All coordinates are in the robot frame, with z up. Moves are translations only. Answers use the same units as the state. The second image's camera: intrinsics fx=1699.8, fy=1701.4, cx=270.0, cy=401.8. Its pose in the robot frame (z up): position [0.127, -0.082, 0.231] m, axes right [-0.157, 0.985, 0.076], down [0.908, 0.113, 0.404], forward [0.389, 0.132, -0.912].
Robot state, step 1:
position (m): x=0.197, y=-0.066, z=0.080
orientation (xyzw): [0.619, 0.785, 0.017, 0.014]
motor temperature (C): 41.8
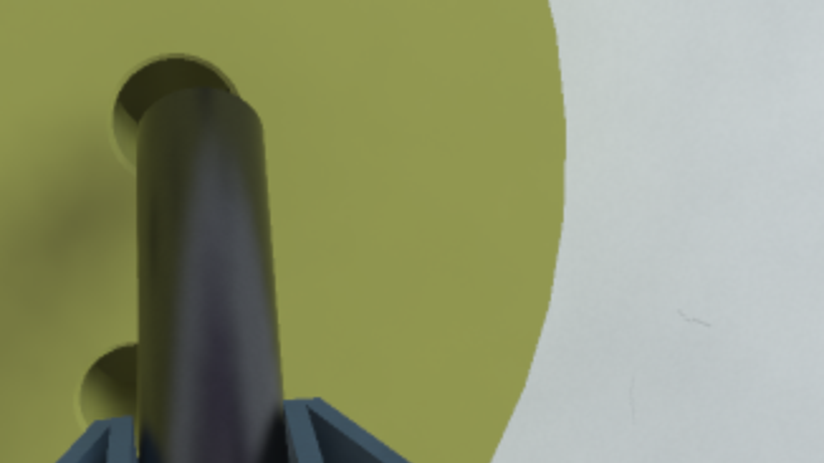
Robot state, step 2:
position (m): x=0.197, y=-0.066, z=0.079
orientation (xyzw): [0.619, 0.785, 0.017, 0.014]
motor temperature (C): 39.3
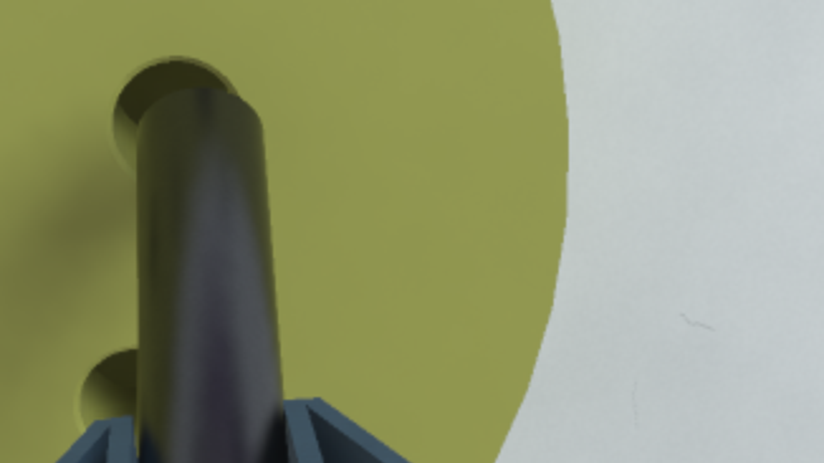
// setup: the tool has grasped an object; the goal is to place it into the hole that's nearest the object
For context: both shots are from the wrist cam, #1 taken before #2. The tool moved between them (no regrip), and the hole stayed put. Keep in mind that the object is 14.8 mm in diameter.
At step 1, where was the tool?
x=0.197, y=-0.066, z=0.080
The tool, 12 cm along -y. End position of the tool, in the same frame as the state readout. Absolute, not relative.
x=0.197, y=-0.186, z=0.079
